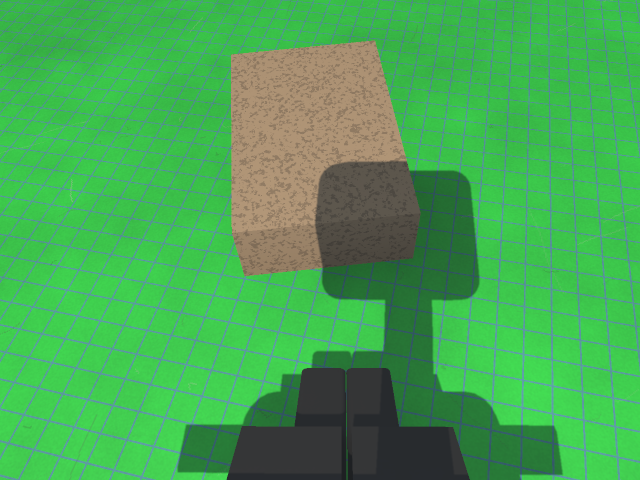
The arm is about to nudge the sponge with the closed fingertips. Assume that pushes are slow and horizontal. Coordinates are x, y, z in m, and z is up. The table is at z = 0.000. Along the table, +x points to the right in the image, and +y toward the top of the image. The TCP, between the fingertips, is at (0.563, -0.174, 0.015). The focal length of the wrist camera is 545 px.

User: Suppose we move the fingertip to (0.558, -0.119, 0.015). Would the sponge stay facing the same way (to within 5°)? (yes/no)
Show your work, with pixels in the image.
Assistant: The push goes from (345, 380) to (324, 224).
In the image, it goes mostly up.
The center of mass is at (315, 148).
The push's line passes through the center of mass.
Pushing up, through the center of mass, slides it with almost no turn.
Answer: yes
